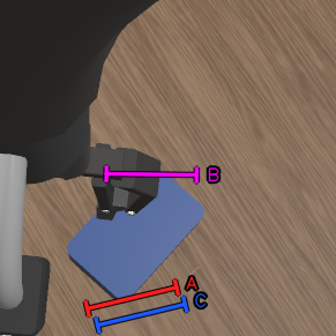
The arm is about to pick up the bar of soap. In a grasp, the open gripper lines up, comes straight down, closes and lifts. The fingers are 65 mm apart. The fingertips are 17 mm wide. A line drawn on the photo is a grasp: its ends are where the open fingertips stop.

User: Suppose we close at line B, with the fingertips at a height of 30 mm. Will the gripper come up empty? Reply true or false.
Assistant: true
